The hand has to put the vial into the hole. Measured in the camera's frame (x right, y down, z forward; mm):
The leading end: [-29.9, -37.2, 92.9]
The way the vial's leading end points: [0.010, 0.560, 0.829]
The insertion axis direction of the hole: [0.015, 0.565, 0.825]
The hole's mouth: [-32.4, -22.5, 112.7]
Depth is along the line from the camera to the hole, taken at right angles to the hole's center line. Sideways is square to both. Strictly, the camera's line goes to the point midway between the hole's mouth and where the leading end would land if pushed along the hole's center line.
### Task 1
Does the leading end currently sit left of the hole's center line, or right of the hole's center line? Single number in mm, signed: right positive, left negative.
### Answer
3.0
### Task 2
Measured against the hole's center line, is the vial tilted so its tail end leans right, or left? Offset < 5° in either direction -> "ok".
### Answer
ok
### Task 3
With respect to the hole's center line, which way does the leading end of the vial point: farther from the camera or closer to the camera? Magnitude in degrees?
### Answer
0°
